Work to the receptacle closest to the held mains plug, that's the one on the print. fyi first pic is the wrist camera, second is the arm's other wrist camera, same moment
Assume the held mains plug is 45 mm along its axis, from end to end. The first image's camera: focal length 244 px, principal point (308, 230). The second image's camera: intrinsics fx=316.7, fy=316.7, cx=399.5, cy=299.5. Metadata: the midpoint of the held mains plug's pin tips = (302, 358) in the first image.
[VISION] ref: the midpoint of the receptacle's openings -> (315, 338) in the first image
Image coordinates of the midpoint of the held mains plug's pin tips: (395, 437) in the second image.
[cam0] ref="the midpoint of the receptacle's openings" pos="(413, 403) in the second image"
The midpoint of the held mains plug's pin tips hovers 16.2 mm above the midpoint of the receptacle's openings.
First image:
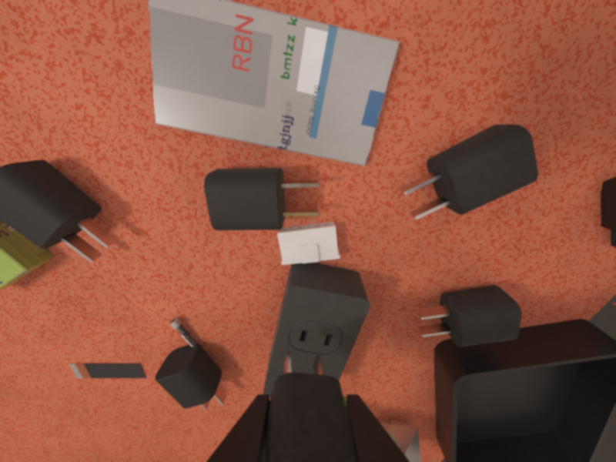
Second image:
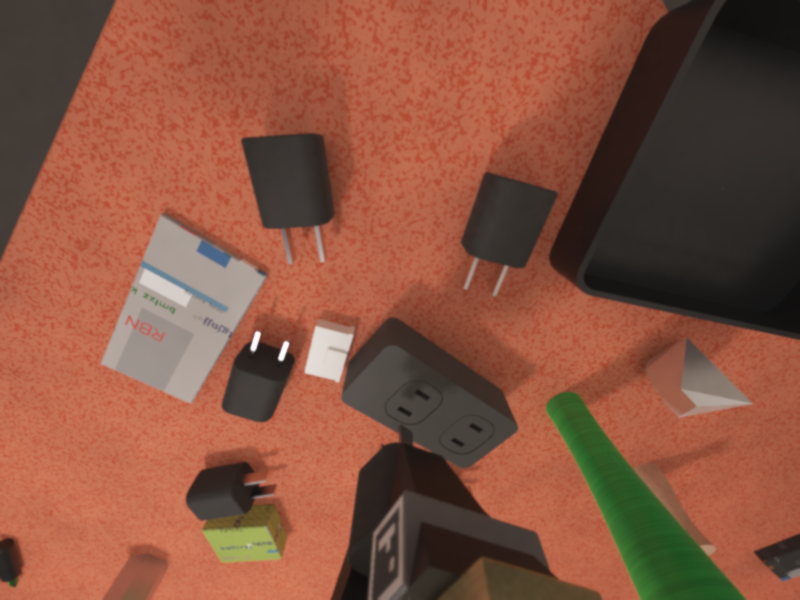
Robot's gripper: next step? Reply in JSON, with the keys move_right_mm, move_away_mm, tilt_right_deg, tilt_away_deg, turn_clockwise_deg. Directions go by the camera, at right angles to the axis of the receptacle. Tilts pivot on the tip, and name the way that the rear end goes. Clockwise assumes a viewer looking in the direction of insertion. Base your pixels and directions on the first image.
{"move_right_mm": 6.4, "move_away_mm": 6.0, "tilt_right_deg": -5, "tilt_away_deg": 3, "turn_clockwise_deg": -1}
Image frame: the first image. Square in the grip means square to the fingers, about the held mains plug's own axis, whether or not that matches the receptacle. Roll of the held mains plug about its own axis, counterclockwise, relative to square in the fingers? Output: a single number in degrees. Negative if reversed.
-13
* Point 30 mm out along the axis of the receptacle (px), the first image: (317, 400)
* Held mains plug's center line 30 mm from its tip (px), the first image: (307, 437)
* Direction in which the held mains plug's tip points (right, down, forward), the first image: [-0.09, -0.35, 0.93]
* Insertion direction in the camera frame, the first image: [0.01, -0.40, 0.91]
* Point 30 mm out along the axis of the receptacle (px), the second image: (417, 462)
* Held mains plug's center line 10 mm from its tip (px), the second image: (395, 457)
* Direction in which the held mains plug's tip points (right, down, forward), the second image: [-0.01, -0.35, 0.94]
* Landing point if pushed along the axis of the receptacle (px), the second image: (395, 408)
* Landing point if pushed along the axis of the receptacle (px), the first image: (302, 329)
